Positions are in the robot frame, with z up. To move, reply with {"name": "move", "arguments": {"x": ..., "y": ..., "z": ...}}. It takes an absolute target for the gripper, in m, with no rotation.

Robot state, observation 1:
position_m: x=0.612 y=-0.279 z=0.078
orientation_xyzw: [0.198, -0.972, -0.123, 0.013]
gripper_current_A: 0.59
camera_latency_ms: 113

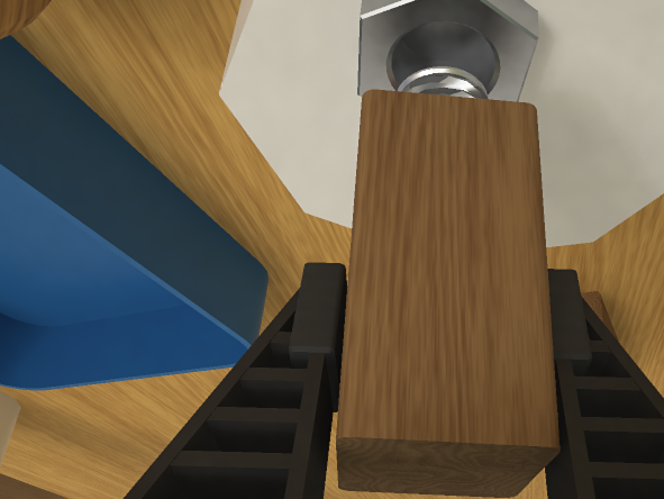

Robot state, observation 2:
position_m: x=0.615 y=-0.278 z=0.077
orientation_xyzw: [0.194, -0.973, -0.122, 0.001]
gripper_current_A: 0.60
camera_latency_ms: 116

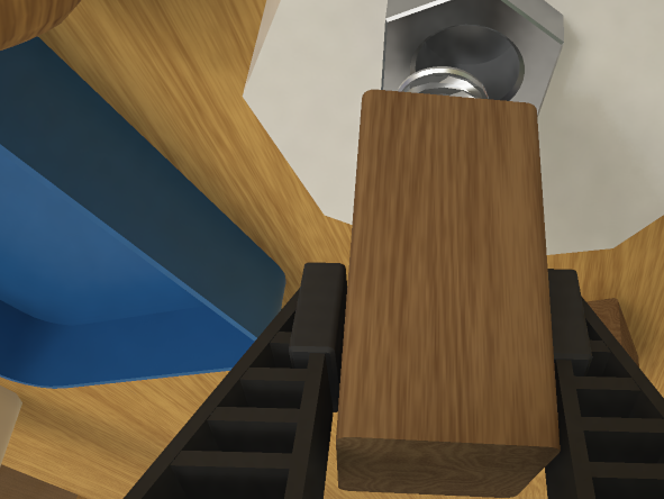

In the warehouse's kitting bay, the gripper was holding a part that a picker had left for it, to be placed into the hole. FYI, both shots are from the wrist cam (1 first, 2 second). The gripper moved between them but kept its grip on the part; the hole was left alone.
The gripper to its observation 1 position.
{"name": "move", "arguments": {"x": 0.612, "y": -0.279, "z": 0.078}}
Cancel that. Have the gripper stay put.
{"name": "move", "arguments": {"x": 0.615, "y": -0.278, "z": 0.077}}
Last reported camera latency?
116 ms
